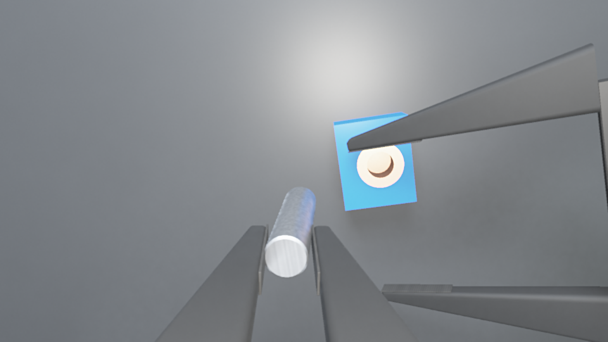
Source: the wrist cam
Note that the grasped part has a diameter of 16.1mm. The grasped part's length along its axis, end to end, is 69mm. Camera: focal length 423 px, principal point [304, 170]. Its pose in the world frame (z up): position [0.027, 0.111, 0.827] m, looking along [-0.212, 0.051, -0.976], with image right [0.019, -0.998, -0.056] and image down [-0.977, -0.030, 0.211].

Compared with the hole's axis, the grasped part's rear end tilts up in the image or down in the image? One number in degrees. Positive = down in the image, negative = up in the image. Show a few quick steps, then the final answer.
Tip at [300, 201]
50 mm back along its center line: [290, 238]
If it were straight, that would be at [292, 237]
The difference has a component of 1.2 px down in the image
At about 2.38 px/mm, that's 1.2 / 2.38 = 0.5 mm
Its rear end leans asin(0.5 / 50) = 1° that way, so its tip points up in the image
Answer: +1

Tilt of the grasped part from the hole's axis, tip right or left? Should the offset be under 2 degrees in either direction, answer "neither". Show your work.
Tip at [300, 201]
50 mm back along its center line: [290, 238]
If it were straight, that would be at [292, 237]
The difference has a component of 1.5 px left
At about 2.51 px/mm, that's 1.5 / 2.51 = 0.6 mm
Its rear end leans asin(0.6 / 50) = 1° that way, so its tip points right
Answer: neither

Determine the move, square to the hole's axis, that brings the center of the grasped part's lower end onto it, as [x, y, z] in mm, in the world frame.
[10.9, -45.7, 0.0]

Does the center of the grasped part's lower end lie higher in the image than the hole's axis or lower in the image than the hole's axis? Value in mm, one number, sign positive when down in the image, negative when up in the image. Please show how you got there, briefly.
Tip at [300, 201], hole at [380, 165]
Gap along the axis ≈ 47.7 mm
Pushed straight in, it lands at [305, 179]
Its miss has a component of 15.9 px down in the image
Scale that way ≈ 1.58 px/mm
Offset = 15.9 / 1.58 = 10.1 mm
Answer: +10.1

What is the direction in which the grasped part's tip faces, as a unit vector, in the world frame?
[0.01, -0.01, -1.00]

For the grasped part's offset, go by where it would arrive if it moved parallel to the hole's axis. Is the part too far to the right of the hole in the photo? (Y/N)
N

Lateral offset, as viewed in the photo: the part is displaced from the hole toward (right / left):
Left

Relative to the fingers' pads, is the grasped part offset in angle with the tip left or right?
right

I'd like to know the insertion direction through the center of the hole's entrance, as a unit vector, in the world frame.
[0.00, 0.00, -1.00]

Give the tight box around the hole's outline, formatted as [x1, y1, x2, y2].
[366, 151, 394, 178]

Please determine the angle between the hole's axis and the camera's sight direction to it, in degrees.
13 degrees

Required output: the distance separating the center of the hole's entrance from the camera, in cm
26.3 cm
